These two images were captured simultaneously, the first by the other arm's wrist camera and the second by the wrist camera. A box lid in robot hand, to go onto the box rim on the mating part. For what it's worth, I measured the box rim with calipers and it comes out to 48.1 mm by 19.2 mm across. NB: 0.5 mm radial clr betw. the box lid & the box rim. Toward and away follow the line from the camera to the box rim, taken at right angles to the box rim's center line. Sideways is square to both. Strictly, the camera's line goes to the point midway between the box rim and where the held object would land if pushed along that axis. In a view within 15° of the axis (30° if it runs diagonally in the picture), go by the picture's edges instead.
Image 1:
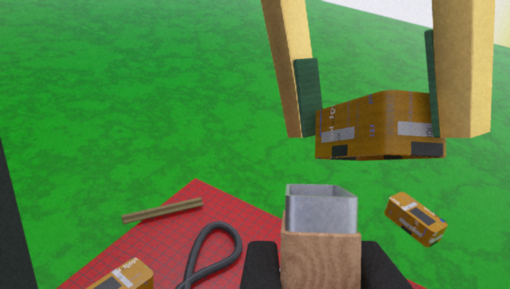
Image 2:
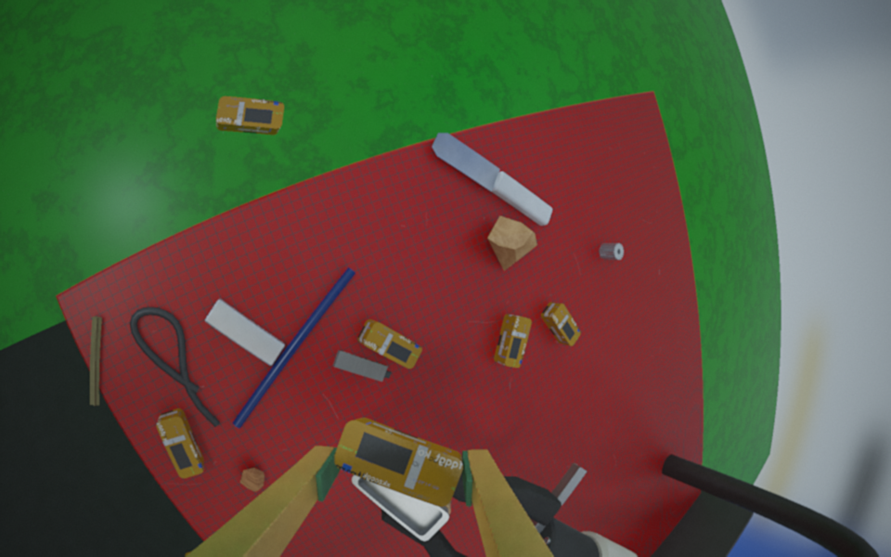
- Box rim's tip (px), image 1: (316,189)
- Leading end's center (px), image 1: (371,158)
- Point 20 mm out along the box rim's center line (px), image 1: (317,126)
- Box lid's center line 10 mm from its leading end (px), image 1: (371,129)
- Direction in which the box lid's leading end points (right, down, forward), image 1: [-0.03, 1.00, -0.07]
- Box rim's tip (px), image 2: (399,499)
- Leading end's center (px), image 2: (403,457)
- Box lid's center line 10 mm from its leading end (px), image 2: (399,461)
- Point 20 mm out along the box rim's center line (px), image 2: (394,512)
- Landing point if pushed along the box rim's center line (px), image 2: (405,453)
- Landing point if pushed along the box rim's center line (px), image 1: (371,187)

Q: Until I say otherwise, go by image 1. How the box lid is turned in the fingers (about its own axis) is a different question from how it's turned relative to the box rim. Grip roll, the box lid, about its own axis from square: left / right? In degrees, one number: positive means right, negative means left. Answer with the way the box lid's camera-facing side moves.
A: -19

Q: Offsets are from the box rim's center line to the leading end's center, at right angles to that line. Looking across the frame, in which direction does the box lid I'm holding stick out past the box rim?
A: To the right.

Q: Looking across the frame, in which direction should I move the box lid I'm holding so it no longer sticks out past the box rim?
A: To the left.

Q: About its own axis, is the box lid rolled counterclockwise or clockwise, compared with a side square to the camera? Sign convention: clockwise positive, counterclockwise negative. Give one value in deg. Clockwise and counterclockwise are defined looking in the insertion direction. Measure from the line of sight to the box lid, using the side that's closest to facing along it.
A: -32

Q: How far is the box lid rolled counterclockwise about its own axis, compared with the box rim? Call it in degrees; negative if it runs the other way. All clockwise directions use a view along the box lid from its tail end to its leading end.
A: 21

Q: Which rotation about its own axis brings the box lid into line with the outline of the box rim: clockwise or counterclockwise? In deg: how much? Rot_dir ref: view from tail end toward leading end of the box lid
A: Clockwise, 21°

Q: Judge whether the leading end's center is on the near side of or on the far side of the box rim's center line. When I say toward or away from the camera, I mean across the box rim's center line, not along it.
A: Far side

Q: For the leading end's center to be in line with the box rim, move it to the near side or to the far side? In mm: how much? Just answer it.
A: Near side, 15.6 mm

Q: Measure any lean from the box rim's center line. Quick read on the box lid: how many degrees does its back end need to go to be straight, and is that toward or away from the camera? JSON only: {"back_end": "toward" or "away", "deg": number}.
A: {"back_end": "toward", "deg": 3}

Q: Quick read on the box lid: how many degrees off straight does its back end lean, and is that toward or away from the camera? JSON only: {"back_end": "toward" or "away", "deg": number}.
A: {"back_end": "away", "deg": 3}

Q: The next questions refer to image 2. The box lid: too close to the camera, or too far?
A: Too close

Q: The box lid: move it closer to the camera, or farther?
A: Farther
